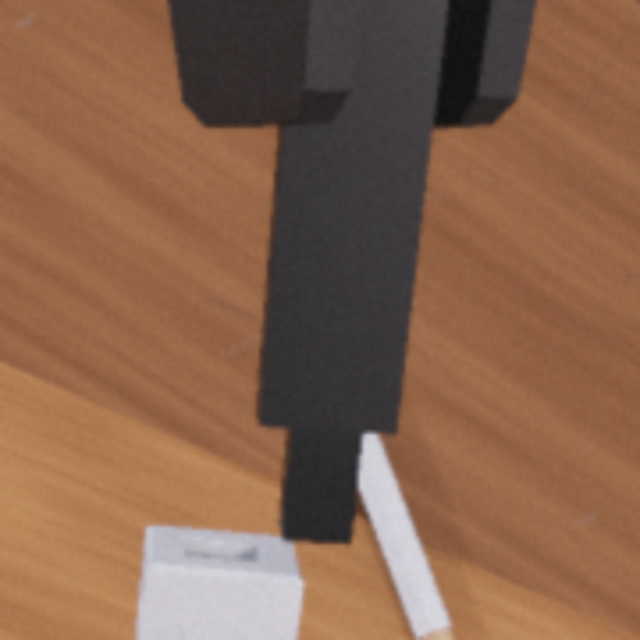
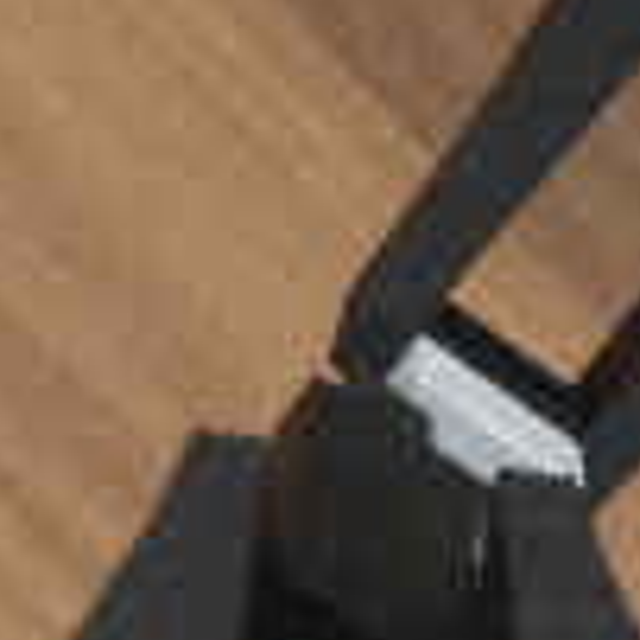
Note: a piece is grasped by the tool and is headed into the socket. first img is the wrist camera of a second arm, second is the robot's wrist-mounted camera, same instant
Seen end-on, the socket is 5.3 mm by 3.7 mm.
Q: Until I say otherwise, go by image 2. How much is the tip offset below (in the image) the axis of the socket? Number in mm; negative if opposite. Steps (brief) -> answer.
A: Tip at (375, 412), socket at (448, 499)
Gap along the axis ≈ 2.3 mm
Pushed straight in, it lands at (377, 401)
Its miss has a component of 98.3 px up in the image
Scale that way ≈ 19.26 px/mm
Offset = 98.3 / 19.26 = 5.1 mm
So: -5.1
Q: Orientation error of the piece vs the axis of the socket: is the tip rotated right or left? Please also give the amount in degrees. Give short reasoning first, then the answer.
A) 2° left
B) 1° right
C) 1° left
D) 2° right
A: Tip at (375, 412)
30 mm back along its center line: (366, 599)
If it were straight, that would be at (343, 586)
The difference has a component of 23.0 px right
At about 24.78 px/mm, that's 23.0 / 24.78 = 0.9 mm
Its rear end leans asin(0.9 / 30) = 2° that way, so its tip points left
So: A
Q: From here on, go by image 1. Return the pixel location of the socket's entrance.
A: (223, 550)
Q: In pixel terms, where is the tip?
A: (314, 536)
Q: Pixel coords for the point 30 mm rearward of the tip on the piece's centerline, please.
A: (361, 60)
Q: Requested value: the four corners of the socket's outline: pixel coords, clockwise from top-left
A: (184, 538), (259, 544), (262, 562), (185, 555)
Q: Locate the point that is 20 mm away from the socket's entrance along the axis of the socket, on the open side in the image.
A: (256, 253)
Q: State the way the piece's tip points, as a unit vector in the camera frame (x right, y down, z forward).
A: [-0.08, 0.90, 0.43]
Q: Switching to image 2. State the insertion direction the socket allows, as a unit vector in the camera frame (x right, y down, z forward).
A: [-0.01, -0.27, 0.96]
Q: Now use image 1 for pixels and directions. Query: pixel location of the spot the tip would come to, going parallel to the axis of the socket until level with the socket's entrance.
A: (310, 567)
